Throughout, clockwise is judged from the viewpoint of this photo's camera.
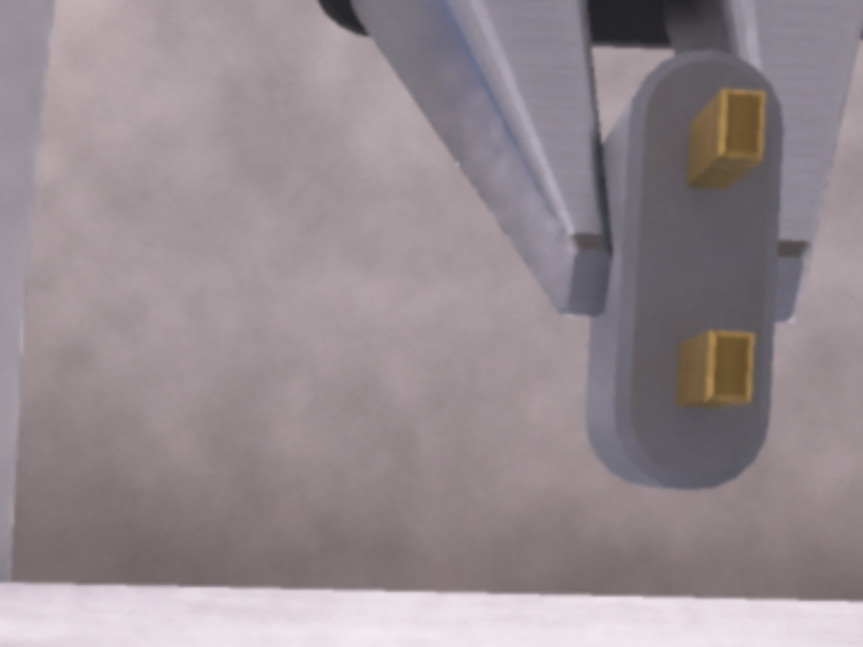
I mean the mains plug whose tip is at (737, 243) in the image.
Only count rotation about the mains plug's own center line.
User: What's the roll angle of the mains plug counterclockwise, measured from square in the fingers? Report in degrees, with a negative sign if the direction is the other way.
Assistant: -2
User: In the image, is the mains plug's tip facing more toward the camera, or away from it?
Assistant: toward
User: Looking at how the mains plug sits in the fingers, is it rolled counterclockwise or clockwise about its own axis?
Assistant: clockwise
